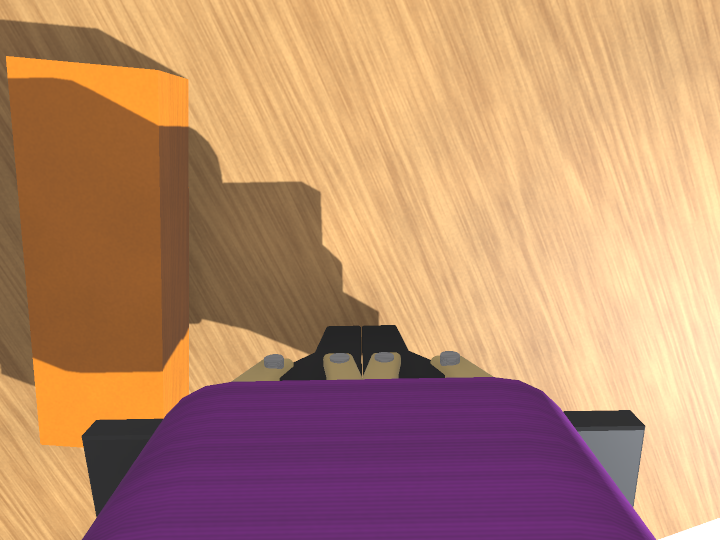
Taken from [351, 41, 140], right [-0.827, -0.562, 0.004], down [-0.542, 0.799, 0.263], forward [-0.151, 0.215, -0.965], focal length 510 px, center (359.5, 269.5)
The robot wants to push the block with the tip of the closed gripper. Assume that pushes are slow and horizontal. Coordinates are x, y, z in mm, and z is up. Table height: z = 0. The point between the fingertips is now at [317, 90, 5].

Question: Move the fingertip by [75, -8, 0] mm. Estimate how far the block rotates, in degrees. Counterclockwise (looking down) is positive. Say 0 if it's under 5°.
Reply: 23
